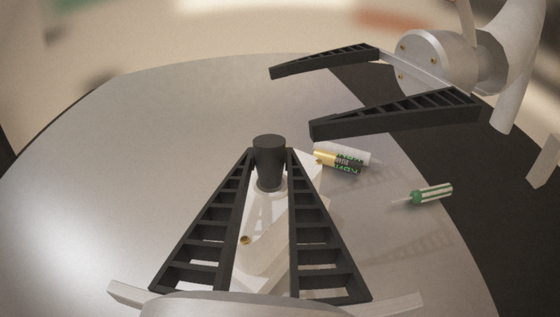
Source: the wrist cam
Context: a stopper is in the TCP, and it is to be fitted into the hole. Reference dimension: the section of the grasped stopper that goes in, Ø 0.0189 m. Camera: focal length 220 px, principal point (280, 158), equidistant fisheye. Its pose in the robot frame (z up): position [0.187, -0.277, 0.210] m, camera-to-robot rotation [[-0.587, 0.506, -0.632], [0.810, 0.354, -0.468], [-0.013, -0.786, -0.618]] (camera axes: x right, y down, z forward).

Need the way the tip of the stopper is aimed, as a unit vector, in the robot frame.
[0.12, 0.08, -0.99]
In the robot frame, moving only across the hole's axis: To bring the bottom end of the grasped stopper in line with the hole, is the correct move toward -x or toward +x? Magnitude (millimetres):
0.6 mm -x
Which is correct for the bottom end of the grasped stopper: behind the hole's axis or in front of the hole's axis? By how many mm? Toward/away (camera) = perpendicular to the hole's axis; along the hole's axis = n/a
0.9 mm in front
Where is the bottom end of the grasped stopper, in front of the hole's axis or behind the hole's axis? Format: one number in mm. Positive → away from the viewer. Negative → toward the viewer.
-0.9
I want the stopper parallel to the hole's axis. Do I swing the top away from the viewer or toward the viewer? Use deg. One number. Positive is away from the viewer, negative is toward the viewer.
-8.1
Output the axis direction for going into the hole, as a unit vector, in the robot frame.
[0.00, 0.00, -1.00]
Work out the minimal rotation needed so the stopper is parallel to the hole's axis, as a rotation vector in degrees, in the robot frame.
[-4, 7, 0]
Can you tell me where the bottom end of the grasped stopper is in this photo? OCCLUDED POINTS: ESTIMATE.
(270, 182)
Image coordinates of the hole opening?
(270, 182)
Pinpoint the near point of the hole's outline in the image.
(271, 192)
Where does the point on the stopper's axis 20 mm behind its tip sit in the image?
(269, 156)
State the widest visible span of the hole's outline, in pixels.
28
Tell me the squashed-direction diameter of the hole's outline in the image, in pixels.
20
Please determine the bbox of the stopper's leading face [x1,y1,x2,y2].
[259, 175, 281, 188]
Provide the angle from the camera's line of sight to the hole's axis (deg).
45.7
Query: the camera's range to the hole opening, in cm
14.9 cm
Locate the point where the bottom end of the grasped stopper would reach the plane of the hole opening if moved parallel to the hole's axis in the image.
(270, 183)
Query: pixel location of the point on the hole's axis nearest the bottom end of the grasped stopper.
(270, 181)
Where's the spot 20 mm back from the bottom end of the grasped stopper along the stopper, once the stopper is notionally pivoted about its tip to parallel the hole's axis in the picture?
(269, 158)
